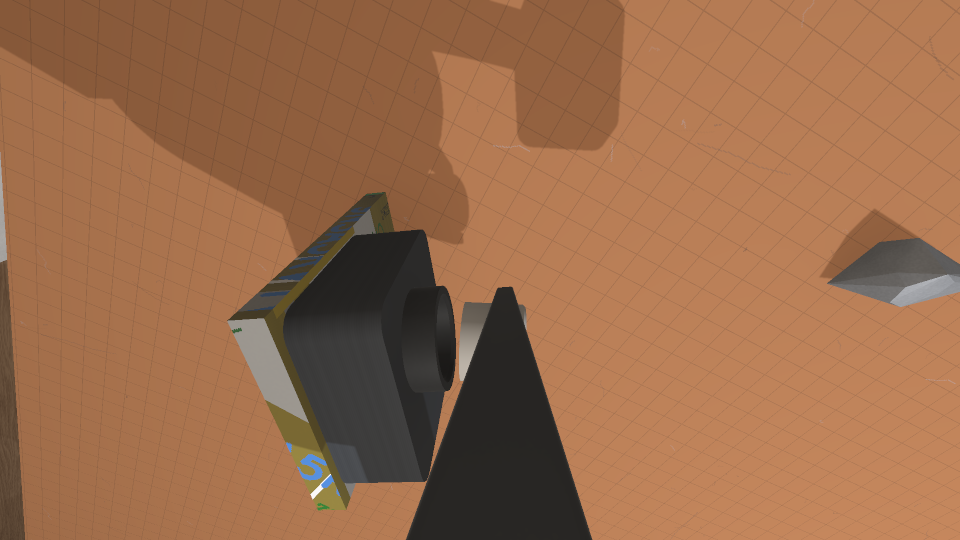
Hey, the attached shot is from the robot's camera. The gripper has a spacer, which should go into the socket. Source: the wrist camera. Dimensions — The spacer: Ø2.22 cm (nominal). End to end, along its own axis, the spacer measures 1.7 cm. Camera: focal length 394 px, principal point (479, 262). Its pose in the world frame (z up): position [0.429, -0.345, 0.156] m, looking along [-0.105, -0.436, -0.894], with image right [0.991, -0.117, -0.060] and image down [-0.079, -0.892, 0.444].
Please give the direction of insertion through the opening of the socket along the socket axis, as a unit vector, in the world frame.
[-1.00, 0.00, 0.00]
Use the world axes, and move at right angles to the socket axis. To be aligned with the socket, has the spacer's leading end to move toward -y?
No
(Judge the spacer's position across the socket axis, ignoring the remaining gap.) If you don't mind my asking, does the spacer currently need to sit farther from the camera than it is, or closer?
closer
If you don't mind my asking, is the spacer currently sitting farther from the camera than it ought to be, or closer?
farther
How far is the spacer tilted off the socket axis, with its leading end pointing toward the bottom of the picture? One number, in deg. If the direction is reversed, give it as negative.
-6
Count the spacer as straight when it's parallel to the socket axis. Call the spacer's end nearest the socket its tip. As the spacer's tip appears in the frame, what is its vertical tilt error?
Tip tilted up
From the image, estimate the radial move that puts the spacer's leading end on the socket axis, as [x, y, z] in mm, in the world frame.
[0.0, 2.7, 1.5]
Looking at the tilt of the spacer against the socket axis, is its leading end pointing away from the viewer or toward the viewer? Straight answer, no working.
Toward
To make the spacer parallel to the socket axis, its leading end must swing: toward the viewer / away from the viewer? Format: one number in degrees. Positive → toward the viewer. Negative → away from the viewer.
-4
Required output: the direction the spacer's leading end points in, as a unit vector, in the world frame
[-0.99, 0.13, -0.01]
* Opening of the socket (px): (446, 337)
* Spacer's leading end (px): (463, 340)
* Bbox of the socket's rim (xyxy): [437, 297, 454, 378]
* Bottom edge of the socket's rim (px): (448, 378)
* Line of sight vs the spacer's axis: 85 degrees
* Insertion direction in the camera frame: [-0.99, 0.08, 0.11]
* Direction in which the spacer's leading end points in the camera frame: [-1.00, -0.04, 0.06]
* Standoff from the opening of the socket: 4.3 mm
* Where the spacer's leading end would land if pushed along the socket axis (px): (448, 341)
